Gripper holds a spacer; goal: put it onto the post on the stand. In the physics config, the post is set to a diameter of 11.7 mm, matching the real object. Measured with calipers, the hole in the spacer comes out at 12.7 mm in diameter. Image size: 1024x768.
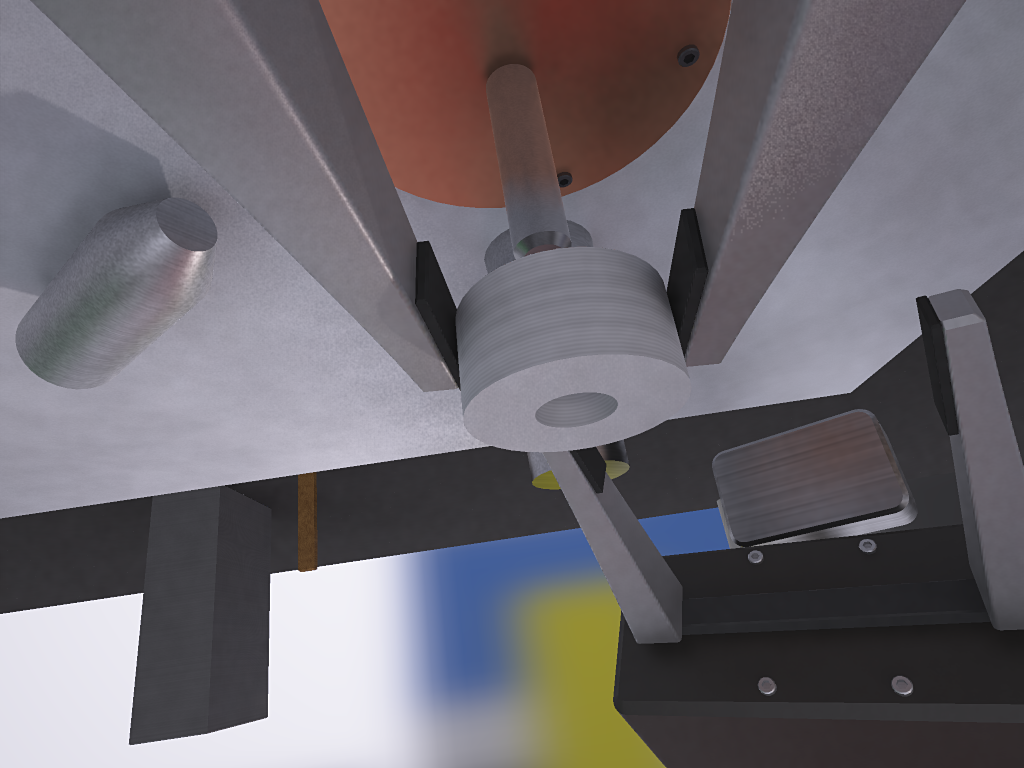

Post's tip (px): (544, 257)
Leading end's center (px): (559, 313)
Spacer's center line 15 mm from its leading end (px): (573, 395)
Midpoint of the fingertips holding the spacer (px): (566, 355)
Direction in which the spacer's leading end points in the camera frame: [-0.10, -0.89, 0.45]
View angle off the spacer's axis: 57.6°

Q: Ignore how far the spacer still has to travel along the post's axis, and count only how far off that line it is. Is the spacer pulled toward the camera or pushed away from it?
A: pulled

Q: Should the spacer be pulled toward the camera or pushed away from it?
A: pushed

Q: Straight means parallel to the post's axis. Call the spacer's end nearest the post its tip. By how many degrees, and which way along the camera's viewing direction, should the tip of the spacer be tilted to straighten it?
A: 3.4° toward the camera

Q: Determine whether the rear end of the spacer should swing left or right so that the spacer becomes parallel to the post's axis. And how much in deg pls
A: Right, 1.3°
